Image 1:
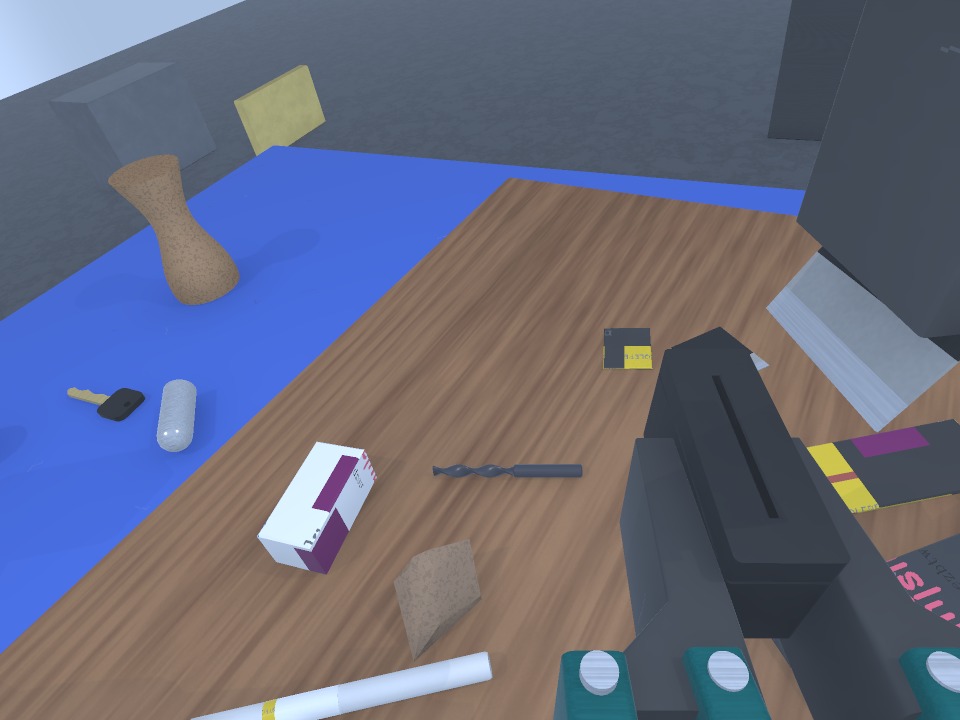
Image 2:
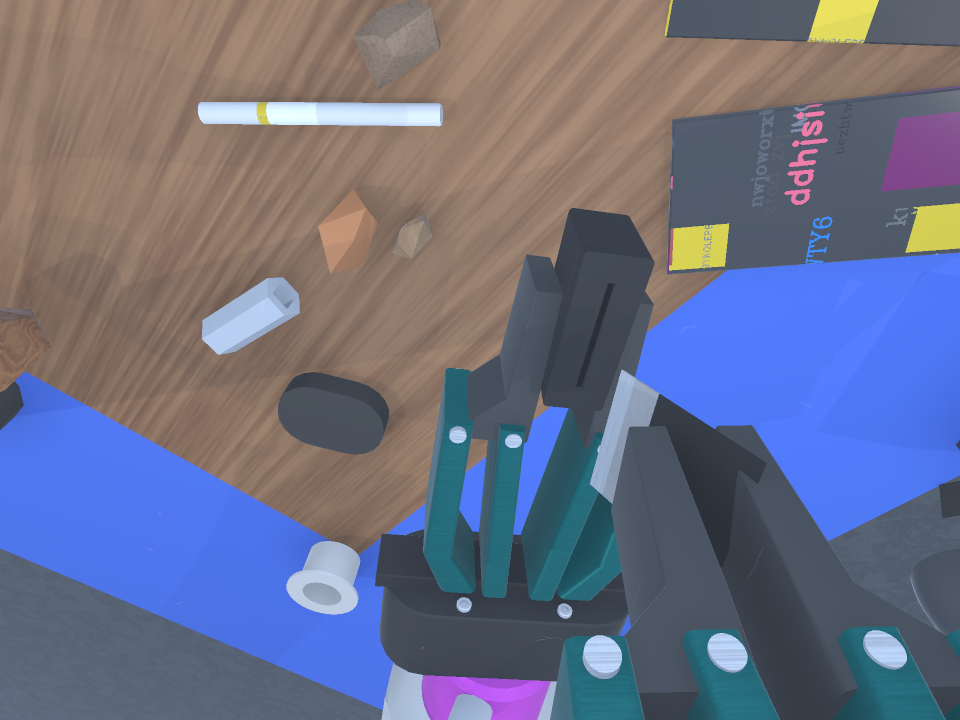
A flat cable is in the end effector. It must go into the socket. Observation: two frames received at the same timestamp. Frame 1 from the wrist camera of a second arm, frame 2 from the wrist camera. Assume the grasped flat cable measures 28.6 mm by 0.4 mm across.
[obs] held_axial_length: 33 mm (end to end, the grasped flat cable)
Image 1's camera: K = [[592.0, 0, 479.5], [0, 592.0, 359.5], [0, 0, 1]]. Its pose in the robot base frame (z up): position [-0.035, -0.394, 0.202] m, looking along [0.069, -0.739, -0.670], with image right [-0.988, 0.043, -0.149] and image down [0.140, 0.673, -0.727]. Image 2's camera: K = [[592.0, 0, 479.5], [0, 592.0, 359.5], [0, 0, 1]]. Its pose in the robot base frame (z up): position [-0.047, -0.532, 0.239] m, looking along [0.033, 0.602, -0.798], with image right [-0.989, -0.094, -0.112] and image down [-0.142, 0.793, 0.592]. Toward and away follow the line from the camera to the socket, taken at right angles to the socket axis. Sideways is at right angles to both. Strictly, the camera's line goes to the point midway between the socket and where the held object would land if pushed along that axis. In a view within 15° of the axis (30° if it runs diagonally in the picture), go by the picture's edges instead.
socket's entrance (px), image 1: (742, 437)
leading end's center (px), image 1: (812, 360)
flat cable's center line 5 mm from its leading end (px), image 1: (843, 329)
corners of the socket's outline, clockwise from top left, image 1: (711, 374), (719, 374), (780, 517), (770, 517)
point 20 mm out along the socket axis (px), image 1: (782, 342)
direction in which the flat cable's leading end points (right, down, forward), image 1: [-0.48, 0.74, 0.47]
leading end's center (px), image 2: (605, 429)
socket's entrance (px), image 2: (594, 339)
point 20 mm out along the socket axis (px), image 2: (611, 394)
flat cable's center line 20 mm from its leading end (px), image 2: (678, 486)
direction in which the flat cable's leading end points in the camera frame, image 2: [-0.53, -0.44, 0.72]
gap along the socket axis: 23.2 mm
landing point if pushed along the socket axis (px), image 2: (587, 363)
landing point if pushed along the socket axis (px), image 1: (757, 473)

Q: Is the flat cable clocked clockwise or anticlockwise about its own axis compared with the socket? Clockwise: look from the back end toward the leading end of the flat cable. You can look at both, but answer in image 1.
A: clockwise

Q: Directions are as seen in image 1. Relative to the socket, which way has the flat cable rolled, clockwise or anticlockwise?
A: clockwise

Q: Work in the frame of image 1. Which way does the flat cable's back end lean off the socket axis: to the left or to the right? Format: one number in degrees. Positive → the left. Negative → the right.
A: -19

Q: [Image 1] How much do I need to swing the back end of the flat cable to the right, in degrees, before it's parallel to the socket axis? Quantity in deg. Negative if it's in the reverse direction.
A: -19

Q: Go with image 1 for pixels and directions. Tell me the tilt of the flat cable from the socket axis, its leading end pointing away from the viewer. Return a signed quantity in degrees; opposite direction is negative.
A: -25

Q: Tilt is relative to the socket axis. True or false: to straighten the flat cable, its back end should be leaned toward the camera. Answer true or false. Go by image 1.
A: true

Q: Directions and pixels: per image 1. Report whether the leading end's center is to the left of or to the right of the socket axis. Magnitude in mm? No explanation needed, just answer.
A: 4.1 mm right

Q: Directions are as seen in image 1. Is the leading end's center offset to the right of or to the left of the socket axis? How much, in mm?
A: 4.1 mm right

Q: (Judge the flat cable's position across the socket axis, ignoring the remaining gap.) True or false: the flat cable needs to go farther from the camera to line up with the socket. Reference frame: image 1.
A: True

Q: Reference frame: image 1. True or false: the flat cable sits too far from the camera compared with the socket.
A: False

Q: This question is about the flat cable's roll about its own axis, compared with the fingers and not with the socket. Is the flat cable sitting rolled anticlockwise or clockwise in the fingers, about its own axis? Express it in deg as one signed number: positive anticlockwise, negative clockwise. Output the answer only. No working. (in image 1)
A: -9

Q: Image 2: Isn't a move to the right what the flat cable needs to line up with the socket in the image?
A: Yes

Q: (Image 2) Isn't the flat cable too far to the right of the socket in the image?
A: No
